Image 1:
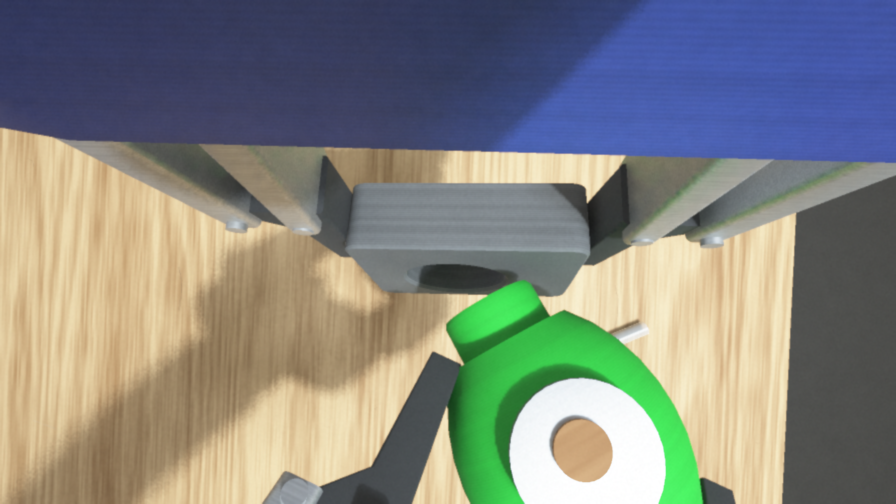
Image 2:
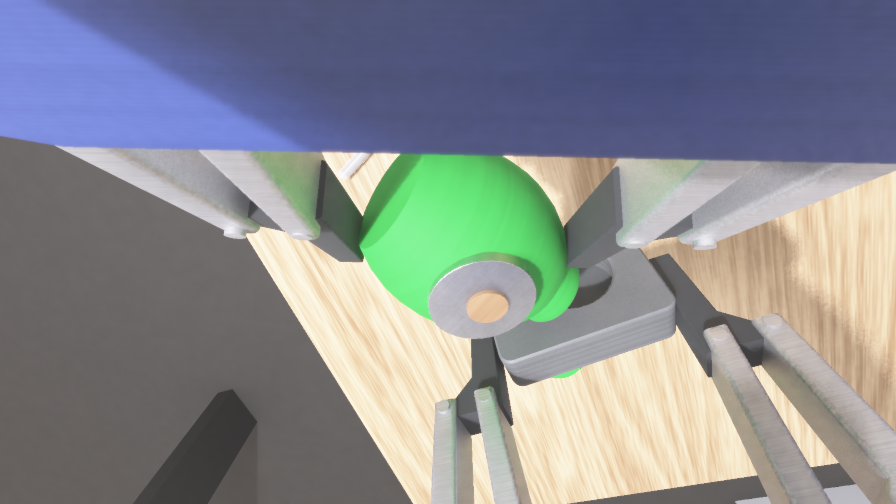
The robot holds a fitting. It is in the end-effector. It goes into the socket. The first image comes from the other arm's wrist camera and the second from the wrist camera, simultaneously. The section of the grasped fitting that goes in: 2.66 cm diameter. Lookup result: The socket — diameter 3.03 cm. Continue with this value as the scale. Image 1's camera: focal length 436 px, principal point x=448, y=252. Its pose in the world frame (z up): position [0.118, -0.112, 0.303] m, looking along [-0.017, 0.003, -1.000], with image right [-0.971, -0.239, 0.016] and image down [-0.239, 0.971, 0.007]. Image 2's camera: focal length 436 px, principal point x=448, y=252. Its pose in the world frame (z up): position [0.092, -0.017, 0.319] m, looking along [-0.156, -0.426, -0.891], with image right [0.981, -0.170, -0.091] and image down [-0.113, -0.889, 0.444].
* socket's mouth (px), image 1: x=455, y=279
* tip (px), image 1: x=486, y=303
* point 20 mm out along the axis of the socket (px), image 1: x=452, y=345
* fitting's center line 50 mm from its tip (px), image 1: x=586, y=480
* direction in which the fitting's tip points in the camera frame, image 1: [-0.47, -0.84, 0.26]
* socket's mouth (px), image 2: x=570, y=274
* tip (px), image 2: x=550, y=288
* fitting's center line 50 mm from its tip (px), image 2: x=439, y=223
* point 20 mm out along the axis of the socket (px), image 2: x=561, y=239
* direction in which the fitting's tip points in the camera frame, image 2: [0.79, 0.43, 0.45]
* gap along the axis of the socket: 9.6 mm
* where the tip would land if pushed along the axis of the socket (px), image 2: x=555, y=303
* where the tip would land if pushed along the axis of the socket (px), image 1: x=486, y=270

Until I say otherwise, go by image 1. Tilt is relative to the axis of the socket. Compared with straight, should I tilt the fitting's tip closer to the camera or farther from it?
Farther from the camera.

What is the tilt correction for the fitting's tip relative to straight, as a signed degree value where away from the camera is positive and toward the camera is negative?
+3.2°

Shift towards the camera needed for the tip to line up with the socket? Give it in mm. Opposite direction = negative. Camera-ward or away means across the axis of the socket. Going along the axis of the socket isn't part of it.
-11.3

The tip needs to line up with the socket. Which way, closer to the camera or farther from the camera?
farther

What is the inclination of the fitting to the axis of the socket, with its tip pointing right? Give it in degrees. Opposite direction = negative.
-30.7

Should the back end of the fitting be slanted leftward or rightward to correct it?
It should be slanted leftward.
